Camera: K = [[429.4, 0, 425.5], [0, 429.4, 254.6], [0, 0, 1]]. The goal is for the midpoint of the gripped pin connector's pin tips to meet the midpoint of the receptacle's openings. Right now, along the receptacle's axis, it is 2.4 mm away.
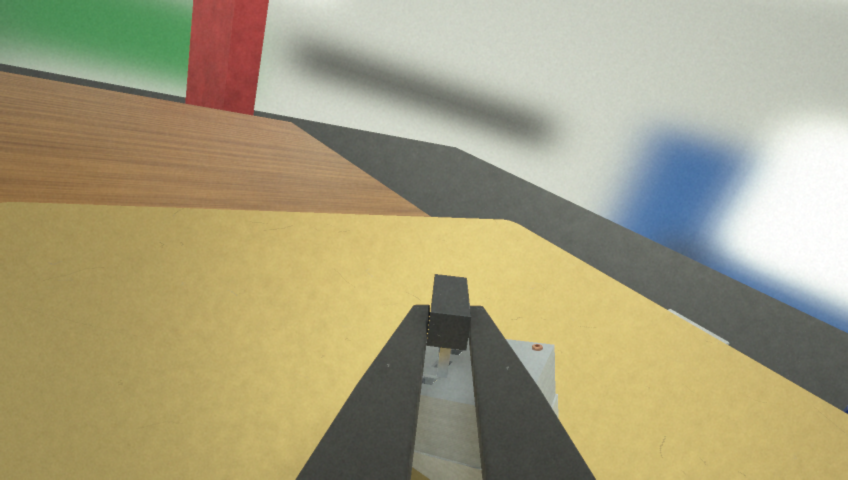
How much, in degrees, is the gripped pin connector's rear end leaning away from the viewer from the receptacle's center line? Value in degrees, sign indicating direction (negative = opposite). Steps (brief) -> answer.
Leading end at [442, 356]
20 mm back along its center line: [448, 307]
If it were straight, that would be at [438, 306]
The difference has a component of 1.5 px toward the viewer
At about 0.9 px/mm, that's 1.5 / 0.9 = 1.7 mm
Its rear end leans asin(1.7 / 20) = 5° that way, so its leading end points away from the viewer
Final answer: -5

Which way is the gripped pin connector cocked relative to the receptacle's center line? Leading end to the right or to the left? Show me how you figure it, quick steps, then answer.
Leading end at [442, 356]
20 mm back along its center line: [448, 307]
If it were straight, that would be at [438, 306]
The difference has a component of 10.0 px to the right
At about 2.76 px/mm, that's 10.0 / 2.76 = 3.6 mm
Its rear end leans asin(3.6 / 20) = 10° that way, so its leading end points to the left
Final answer: Left

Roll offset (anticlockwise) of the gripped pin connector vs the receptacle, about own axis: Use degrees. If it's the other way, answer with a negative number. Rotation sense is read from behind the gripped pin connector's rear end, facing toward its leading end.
24
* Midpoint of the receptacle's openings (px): [441, 364]
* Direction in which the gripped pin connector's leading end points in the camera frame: [-0.10, 0.95, 0.29]
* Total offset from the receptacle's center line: 1.1 mm
